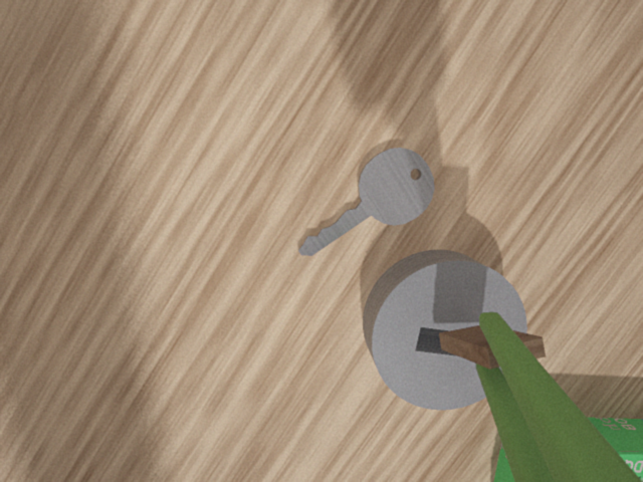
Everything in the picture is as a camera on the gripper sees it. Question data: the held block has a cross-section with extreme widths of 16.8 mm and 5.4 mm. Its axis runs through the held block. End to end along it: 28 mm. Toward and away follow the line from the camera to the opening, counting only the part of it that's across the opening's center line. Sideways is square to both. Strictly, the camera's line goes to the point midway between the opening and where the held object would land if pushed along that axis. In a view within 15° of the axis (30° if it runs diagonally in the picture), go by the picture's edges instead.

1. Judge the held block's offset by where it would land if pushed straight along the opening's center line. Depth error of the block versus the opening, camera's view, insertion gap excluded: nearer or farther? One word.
nearer

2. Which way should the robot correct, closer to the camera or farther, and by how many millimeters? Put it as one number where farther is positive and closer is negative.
+0.6 mm

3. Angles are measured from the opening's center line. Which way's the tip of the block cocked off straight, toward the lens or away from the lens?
Away

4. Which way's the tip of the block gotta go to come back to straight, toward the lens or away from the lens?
Toward

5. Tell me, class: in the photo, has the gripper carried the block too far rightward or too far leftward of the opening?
It has carried it too far rightward.

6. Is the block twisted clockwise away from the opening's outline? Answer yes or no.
No

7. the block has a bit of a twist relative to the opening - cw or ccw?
ccw

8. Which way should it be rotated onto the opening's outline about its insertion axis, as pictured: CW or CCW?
CW

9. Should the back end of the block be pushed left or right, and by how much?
Left, 14°

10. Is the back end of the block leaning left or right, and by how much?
Right, 14°

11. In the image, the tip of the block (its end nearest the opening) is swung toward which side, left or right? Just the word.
left
